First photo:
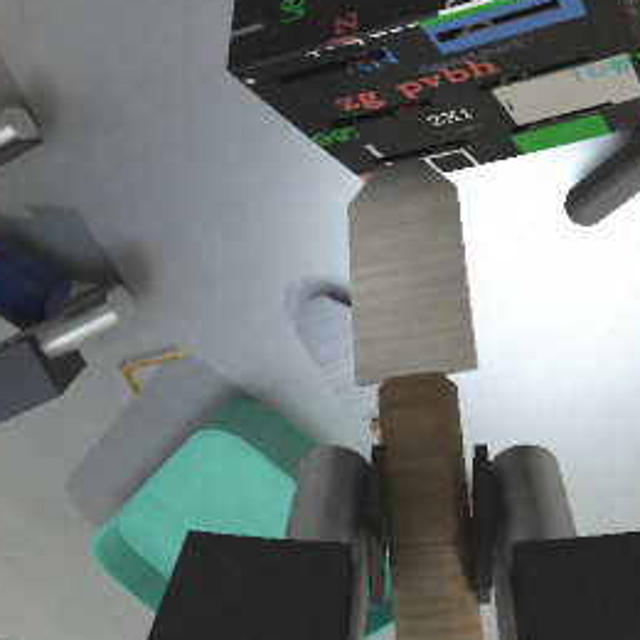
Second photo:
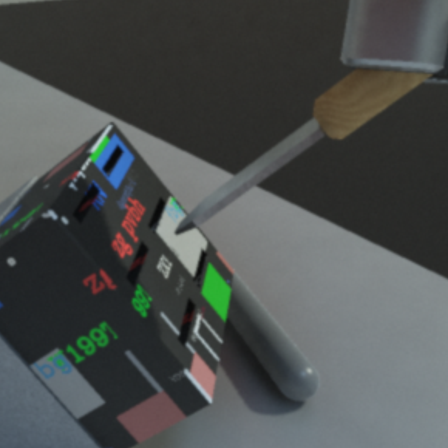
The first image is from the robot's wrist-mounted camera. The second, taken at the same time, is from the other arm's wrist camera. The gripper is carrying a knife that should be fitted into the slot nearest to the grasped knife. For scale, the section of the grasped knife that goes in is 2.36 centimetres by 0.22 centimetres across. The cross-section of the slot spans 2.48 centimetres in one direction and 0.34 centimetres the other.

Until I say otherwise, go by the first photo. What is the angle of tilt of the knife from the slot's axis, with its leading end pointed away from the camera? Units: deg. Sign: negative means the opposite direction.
2.5

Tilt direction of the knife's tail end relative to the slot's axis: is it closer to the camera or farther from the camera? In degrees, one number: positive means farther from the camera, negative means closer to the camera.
-2.5
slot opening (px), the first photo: [379, 113]
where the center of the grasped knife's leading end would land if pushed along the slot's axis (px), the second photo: [140, 254]

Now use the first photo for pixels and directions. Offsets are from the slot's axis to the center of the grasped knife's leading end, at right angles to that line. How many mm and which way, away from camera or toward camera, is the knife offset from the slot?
2 mm toward the camera.

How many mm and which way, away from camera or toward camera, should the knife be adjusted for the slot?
2 mm away from the camera.
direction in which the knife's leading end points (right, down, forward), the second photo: [-0.73, 0.55, 0.40]
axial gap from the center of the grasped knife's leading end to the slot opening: 14 mm
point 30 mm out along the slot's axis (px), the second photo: [225, 204]
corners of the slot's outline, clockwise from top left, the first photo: [327, 122], [427, 97], [433, 104], [334, 128]

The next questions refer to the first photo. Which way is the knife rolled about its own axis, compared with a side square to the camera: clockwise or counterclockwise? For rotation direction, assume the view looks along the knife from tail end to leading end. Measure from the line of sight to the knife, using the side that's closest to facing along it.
counterclockwise
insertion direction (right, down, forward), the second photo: [-0.73, 0.51, 0.45]

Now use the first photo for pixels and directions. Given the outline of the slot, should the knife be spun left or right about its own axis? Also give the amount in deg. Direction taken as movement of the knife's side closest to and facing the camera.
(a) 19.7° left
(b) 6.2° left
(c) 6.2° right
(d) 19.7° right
b

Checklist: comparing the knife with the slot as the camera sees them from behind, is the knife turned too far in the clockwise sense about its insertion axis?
Yes
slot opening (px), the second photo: [138, 262]
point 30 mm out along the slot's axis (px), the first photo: [381, 240]
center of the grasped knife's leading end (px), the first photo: [399, 164]

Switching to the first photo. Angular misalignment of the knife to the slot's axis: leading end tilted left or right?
left

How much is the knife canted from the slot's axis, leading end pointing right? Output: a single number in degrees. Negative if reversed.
-2.3

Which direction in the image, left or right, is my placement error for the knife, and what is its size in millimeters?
Right, 4 mm
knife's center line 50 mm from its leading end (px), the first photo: [417, 394]
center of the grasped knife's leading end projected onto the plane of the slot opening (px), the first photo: [398, 108]

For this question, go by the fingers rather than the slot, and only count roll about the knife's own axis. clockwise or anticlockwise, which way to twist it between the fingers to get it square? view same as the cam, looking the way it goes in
clockwise

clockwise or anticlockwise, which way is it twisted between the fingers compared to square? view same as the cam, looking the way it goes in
anticlockwise
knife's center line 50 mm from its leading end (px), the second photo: [333, 115]
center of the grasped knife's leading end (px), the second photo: [178, 229]

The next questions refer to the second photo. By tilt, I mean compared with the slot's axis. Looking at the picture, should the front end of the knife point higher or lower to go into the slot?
higher

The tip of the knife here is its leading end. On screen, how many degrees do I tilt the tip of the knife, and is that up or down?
2.1°, up
